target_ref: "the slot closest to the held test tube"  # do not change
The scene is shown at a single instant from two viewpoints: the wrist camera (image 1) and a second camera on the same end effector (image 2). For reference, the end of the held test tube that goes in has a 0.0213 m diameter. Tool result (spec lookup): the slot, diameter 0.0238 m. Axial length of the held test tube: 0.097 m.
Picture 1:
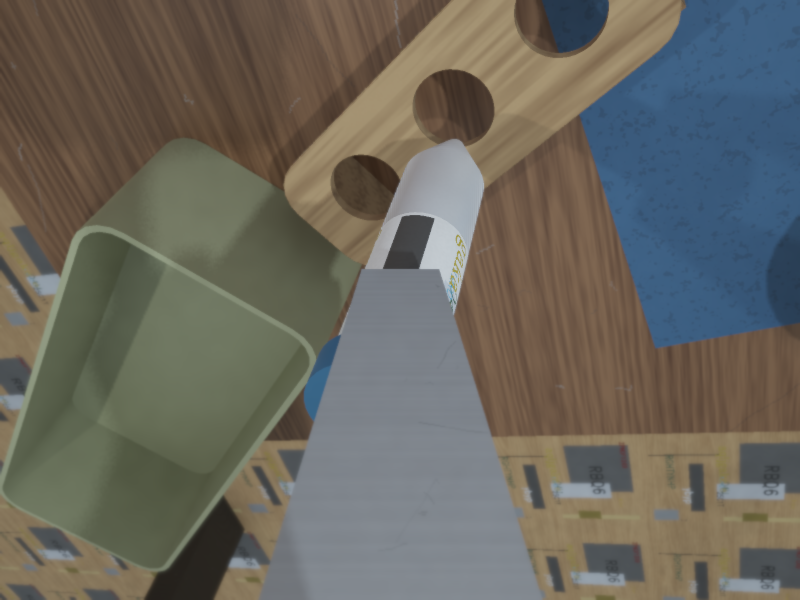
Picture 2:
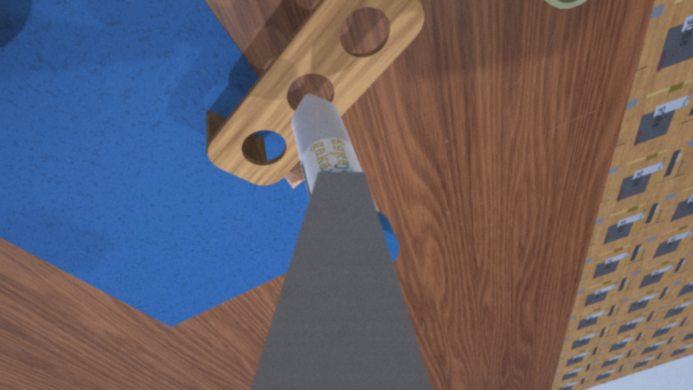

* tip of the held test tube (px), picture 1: (454, 147)
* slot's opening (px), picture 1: (453, 109)
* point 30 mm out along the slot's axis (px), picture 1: (434, 158)
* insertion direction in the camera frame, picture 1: [0.21, -0.62, 0.76]
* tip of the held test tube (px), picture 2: (308, 98)
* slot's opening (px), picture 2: (310, 95)
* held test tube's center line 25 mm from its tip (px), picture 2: (318, 128)
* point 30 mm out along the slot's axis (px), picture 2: (322, 131)
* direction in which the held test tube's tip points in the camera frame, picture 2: [-0.21, -0.66, 0.72]
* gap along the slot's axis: 11.7 mm
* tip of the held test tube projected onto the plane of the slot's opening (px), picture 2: (304, 85)
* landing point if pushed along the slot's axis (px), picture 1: (461, 129)

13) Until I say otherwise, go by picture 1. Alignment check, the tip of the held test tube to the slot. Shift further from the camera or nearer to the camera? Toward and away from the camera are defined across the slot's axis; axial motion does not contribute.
nearer

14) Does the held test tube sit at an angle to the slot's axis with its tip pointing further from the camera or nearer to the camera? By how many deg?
3° nearer

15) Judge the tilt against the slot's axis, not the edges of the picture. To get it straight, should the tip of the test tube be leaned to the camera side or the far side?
Lean it 3° to the far side.

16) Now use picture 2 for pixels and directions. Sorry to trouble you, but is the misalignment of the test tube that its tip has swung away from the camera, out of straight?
Yes

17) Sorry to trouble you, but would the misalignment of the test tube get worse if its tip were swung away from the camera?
Yes
